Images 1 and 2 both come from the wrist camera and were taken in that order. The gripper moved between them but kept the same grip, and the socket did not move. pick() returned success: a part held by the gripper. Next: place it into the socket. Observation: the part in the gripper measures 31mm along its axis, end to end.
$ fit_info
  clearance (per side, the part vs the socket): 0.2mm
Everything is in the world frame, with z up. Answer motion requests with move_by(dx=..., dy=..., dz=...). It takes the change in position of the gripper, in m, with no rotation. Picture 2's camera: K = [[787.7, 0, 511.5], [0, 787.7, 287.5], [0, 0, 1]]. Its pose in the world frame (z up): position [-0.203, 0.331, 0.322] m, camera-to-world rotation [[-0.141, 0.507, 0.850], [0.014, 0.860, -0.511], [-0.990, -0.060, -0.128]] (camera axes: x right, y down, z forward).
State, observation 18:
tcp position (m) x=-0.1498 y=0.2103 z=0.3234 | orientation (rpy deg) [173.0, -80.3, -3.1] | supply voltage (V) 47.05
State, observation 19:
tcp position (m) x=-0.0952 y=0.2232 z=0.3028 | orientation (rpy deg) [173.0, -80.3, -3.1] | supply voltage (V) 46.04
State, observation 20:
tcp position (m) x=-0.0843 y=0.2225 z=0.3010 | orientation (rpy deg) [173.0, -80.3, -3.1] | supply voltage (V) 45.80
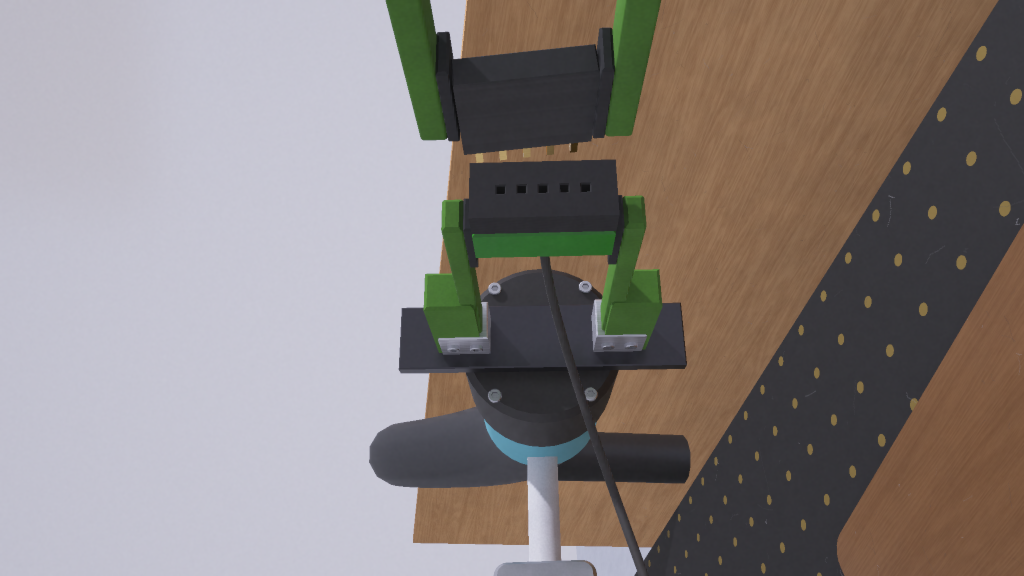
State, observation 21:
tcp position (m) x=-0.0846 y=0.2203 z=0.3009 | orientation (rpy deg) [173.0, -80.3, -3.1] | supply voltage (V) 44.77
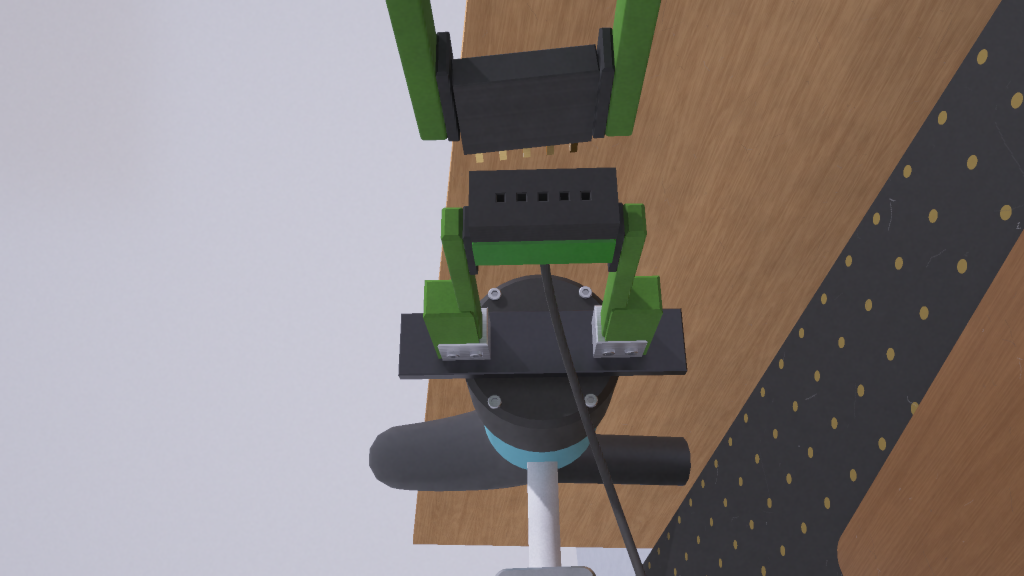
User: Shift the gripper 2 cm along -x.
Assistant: move_by(dx=-0.0200, dy=0.0000, dz=0.0000)
